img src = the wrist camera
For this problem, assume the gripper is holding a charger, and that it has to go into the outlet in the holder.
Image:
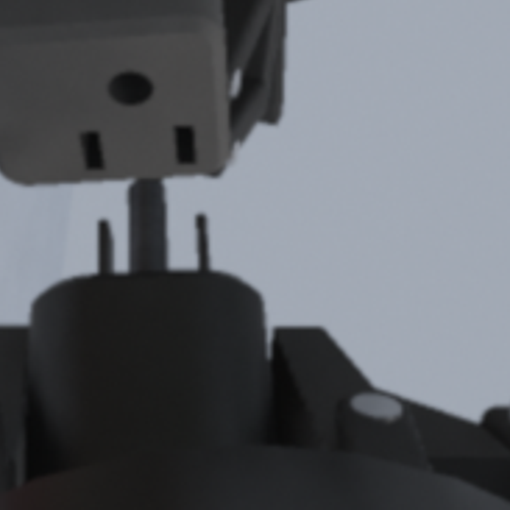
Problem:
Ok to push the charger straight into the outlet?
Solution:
Not yet. Swing the charger's back end 13° closer to the camera, pivoting on its tip. Move the charger 2.0 mm left and 4.9 mm closer to the camera. Then guide it straight in.
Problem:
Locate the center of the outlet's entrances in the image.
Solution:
(134, 121)
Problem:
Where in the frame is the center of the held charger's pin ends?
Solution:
(150, 207)
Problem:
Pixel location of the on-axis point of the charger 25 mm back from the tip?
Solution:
(156, 400)
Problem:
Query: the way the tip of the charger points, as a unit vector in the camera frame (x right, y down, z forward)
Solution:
[-0.01, -0.82, 0.57]
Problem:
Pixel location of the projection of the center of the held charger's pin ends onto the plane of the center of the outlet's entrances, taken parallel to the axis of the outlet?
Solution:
(149, 147)
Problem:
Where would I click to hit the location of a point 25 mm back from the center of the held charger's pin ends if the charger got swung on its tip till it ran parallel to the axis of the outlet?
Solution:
(152, 378)
